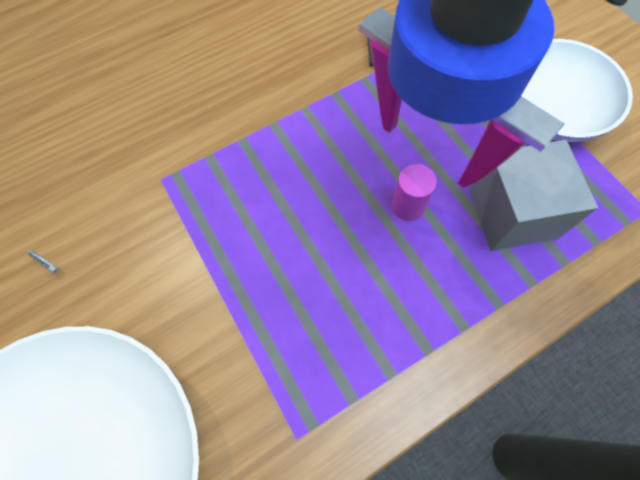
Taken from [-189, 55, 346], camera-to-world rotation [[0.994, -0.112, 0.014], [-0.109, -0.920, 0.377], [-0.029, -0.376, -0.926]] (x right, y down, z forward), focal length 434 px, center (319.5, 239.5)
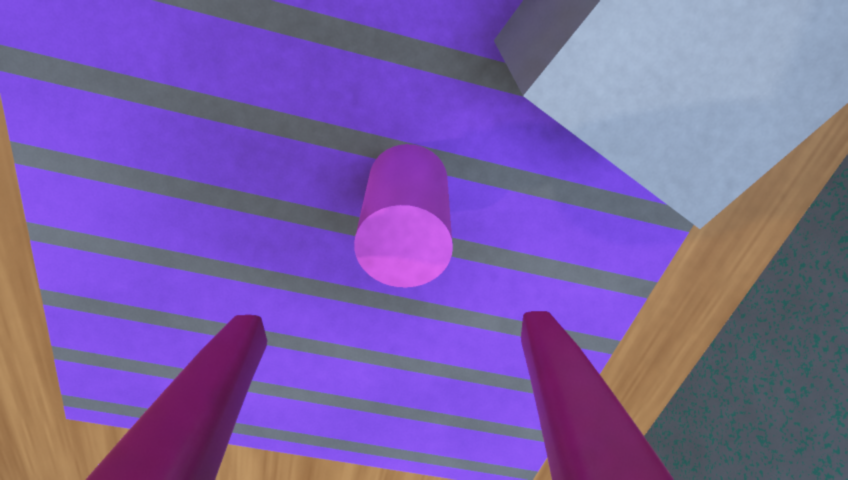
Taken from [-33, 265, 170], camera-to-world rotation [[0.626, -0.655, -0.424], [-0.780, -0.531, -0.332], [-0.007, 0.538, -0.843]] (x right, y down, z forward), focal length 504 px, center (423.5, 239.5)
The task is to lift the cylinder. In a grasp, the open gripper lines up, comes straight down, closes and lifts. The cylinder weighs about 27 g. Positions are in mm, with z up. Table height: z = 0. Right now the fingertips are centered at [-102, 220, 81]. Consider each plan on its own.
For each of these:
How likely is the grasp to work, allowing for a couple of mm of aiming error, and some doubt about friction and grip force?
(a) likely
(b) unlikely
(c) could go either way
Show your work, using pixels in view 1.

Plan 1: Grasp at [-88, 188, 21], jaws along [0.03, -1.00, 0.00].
Open fingertips: [427, 192] and [445, 260]
Their height above the table: 21 mm
Way in: a finger hits the cylinder at [434, 175].
Answer: b

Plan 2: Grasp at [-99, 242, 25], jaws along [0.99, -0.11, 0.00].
Open fingertips: [376, 168] and [448, 167]
Their height above the table: 25 mm
Way in: clear.
Between the pads: nothing. They close 3 mm to the side of it.
Answer: b
